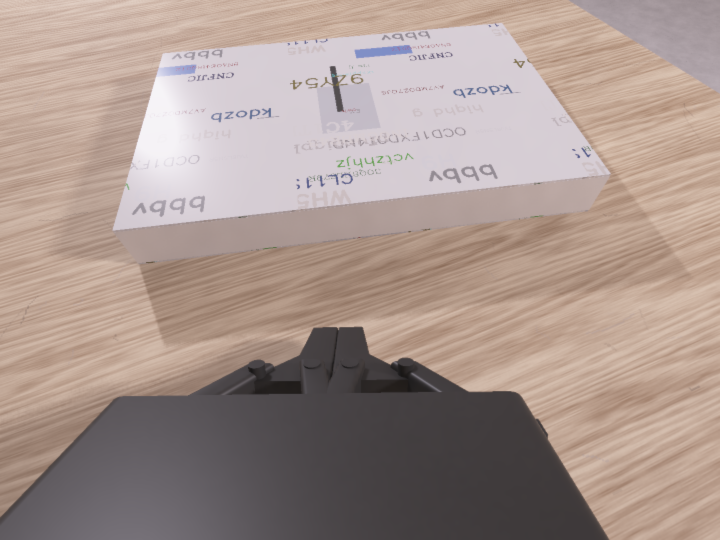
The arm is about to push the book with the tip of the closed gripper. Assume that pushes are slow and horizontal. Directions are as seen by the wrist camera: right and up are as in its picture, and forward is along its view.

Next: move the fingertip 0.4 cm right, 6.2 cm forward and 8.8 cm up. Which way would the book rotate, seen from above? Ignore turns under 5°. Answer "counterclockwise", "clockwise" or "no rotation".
no rotation

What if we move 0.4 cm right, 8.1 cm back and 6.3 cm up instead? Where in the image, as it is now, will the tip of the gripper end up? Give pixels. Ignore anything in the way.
(335, 3)

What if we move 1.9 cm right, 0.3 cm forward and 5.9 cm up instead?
(394, 168)

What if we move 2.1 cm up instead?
(339, 278)

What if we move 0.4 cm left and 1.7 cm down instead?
(326, 390)
